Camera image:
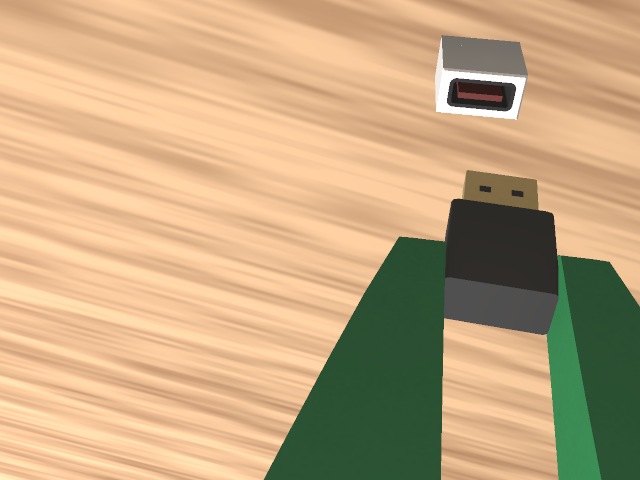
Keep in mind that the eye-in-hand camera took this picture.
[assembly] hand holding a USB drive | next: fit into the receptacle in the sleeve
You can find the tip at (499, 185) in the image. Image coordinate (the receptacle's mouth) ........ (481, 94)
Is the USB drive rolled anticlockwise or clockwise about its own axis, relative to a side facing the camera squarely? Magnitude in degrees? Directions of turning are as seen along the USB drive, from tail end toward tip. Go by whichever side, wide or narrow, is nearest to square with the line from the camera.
Clockwise, 9°
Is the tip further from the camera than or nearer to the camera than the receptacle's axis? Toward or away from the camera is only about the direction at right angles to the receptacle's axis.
Nearer
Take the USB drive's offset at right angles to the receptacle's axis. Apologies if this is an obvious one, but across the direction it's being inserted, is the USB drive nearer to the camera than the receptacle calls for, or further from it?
nearer
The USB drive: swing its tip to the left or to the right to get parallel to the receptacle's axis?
Left
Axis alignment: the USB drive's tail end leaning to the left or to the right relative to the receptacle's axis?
Left
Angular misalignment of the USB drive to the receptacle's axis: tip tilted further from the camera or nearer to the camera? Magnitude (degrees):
Further, 4°
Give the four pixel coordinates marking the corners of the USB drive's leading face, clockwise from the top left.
(466, 169), (537, 178), (531, 201), (462, 191)
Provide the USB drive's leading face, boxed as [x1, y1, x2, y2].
[462, 169, 537, 201]
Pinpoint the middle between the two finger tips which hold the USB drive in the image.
(495, 268)
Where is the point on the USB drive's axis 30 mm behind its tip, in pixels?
(496, 294)
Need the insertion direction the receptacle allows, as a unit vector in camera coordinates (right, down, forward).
[0.11, -0.62, 0.78]
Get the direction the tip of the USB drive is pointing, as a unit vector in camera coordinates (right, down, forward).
[0.21, -0.57, 0.79]
